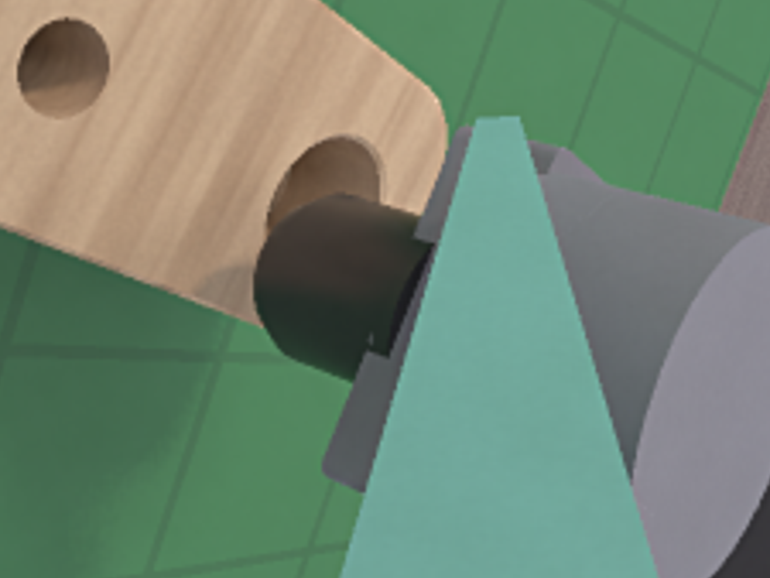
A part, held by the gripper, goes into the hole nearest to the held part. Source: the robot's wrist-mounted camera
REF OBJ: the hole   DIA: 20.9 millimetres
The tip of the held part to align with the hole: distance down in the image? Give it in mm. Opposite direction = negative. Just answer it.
-7.7
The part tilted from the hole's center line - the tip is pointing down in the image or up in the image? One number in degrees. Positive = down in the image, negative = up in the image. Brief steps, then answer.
Tip at [305, 271]
50 mm back along its center line: [678, 399]
If it were straight, that would be at [658, 452]
The difference has a component of 56.8 px up in the image
At about 10.34 px/mm, that's 56.8 / 10.34 = 5.5 mm
Its tail end leans asin(5.5 / 50) = 6° that way, so its tip points down in the image
Answer: 6
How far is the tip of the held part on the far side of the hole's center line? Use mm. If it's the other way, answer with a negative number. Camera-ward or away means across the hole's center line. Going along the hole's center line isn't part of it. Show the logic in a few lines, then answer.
Tip at [305, 271], hole at [329, 214]
Gap along the axis ≈ 11.5 mm
Pushed straight in, it lands at [242, 238]
Its miss has a component of 66.3 px towards the camera
Scale that way ≈ 5.32 px/mm
Offset = 66.3 / 5.32 = 12.5 mm
Answer: -12.5
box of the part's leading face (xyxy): [253, 201, 354, 339]
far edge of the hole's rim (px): [372, 237]
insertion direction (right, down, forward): [-0.77, -0.35, 0.54]
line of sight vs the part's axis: 49 degrees
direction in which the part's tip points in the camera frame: [-0.81, -0.25, 0.53]
